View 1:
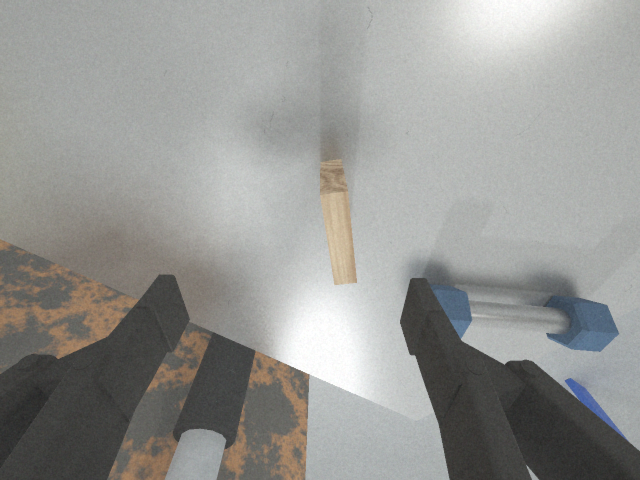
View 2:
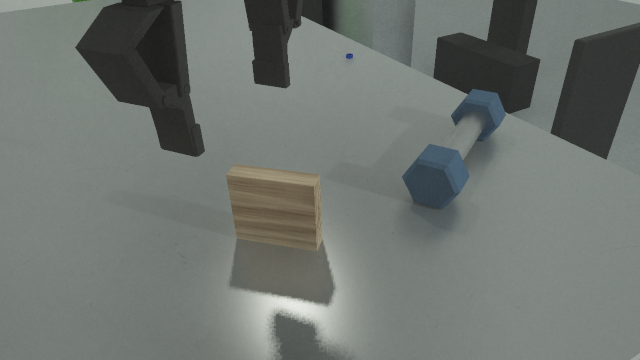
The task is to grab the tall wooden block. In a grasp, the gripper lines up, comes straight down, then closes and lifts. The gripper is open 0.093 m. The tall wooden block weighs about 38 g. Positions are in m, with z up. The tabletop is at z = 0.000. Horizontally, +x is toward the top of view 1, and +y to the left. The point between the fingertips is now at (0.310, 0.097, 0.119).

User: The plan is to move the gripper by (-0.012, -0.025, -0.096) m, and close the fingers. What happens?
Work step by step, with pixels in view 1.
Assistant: Open fingertips: (276, 217) and (402, 218)
Their height above the table: 0.023 m
Way in: clear.
The fingers overlap it by 0.038 m from their tips.
Width at the pads: 0.018 m
Once gripped, the pads press on it head-on.
Weight: about 38 g
Center of mass: (337, 219), 0.002 m horizontally from the middle of where it's gripped
The pads can hold that.
Answer: It's held firmly, and lifts cleanly.
